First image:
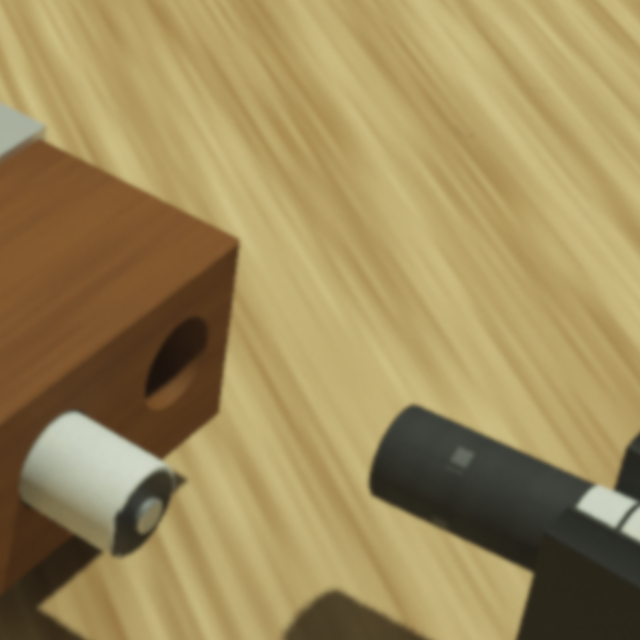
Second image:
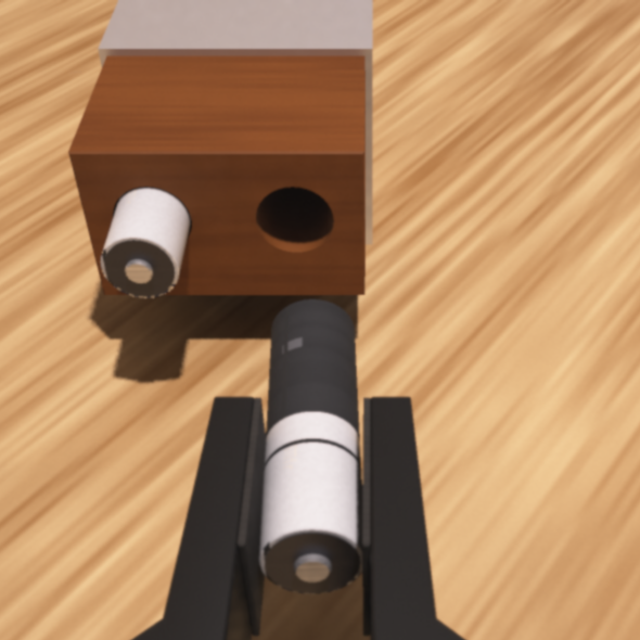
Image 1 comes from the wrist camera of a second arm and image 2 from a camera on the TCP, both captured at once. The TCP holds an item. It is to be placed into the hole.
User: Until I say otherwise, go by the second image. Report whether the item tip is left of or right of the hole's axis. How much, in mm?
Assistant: 5 mm right
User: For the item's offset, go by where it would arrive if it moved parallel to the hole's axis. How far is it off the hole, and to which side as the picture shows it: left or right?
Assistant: 5 mm to the right
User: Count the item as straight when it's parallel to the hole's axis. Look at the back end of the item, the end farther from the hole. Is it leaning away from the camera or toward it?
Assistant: Toward it
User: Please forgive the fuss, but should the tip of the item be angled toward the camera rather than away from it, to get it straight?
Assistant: Yes
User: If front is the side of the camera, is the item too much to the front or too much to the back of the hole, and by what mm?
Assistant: Too much to the front, 1 mm.
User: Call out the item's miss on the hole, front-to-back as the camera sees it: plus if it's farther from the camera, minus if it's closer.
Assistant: -1 mm
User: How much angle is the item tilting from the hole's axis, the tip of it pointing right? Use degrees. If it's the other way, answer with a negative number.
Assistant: -2
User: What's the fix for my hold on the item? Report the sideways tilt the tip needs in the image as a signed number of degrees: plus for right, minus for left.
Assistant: 2°
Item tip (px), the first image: (393, 449)
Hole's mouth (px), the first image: (176, 363)
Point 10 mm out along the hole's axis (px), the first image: (232, 394)
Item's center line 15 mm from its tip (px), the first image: (490, 494)
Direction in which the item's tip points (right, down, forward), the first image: [-0.77, -0.37, 0.51]
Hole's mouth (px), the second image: (294, 220)
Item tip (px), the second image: (313, 331)
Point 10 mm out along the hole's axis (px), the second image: (291, 251)
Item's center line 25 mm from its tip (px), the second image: (312, 433)
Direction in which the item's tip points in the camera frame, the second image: [-0.04, -0.69, 0.73]
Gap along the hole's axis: 34 mm
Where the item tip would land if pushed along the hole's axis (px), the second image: (320, 217)
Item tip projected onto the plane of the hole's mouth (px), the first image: (197, 343)
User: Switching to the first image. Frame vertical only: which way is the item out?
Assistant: Toward the top
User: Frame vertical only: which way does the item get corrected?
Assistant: Toward the bottom
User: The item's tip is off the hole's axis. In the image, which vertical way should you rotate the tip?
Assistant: Up
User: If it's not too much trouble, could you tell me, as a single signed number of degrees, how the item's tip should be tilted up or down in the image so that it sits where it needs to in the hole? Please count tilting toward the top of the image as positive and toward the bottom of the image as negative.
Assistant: +4°
